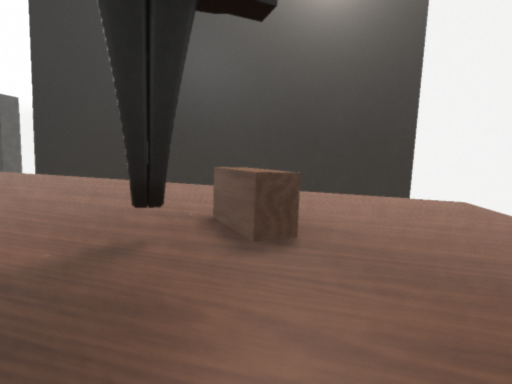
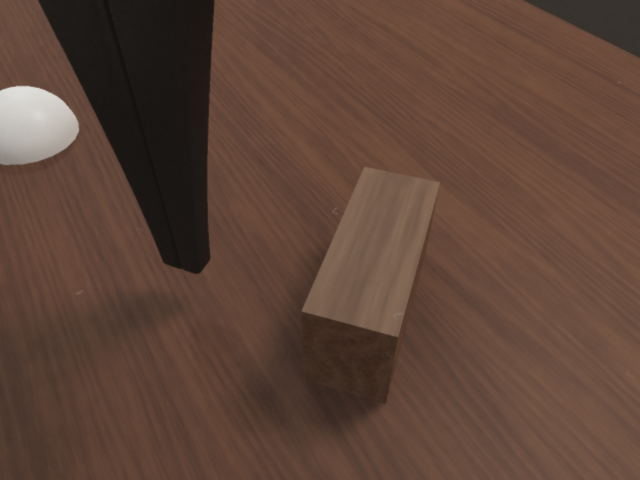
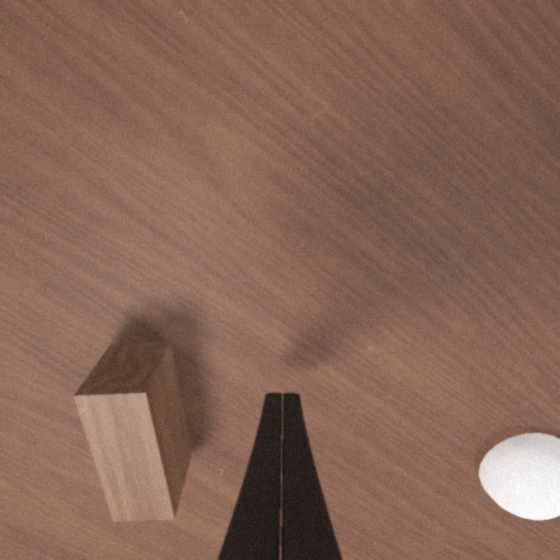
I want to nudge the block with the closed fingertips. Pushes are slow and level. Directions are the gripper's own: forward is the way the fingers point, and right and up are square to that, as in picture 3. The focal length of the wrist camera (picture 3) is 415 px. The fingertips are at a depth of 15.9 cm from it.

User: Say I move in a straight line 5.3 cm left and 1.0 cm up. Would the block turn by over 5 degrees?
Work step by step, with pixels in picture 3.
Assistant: The push goes from (282, 398) to (141, 374).
In picture 3, it goes mostly left.
The center of mass is at (142, 429).
The push's line passes above the center of mass.
Pushing left, above the center of mass, turns it counterclockwise.
Answer: Yes

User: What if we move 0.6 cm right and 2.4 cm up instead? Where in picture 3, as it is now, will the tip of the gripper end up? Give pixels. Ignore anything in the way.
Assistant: (298, 346)

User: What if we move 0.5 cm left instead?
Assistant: (269, 398)

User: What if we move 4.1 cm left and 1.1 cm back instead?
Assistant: (167, 417)
